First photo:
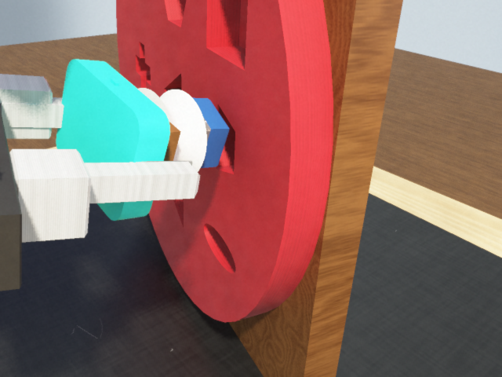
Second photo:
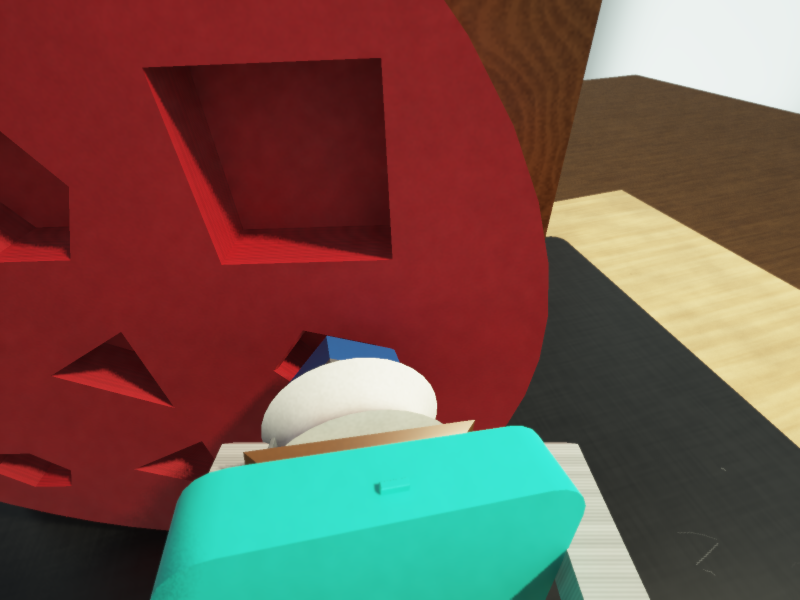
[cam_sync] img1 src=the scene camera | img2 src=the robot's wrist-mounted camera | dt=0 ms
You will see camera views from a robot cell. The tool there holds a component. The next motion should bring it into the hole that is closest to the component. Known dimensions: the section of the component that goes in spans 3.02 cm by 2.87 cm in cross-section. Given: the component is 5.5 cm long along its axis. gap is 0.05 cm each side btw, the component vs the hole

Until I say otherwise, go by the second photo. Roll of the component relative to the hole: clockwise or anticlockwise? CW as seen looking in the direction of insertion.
clockwise
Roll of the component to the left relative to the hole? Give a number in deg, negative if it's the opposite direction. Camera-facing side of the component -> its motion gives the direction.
-8
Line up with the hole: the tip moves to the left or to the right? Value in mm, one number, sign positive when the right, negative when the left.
-4.3
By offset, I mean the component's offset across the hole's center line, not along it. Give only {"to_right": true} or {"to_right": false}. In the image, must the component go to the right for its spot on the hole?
{"to_right": false}
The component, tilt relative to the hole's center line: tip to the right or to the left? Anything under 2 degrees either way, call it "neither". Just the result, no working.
left
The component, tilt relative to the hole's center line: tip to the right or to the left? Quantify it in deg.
left, 12 degrees
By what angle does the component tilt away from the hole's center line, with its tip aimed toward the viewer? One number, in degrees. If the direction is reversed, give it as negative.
-15
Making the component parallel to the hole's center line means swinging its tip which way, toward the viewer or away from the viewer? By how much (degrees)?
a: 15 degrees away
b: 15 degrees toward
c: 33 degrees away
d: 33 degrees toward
b
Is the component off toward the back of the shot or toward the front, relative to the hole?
Toward the front
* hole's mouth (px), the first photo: (221, 141)
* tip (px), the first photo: (207, 134)
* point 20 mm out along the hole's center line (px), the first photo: (181, 147)
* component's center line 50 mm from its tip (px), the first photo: (105, 137)
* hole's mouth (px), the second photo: (331, 369)
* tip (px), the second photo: (344, 379)
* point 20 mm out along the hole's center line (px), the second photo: (321, 428)
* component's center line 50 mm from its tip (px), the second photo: (384, 575)
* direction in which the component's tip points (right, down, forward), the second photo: [-0.25, -0.45, 0.86]
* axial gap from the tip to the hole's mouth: 9.8 mm
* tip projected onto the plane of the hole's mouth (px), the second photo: (348, 352)
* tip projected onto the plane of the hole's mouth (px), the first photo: (227, 131)
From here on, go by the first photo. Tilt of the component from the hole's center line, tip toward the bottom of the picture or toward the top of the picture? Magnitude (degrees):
down, 4 degrees
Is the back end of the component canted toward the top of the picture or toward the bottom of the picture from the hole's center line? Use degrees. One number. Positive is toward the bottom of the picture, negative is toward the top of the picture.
-4
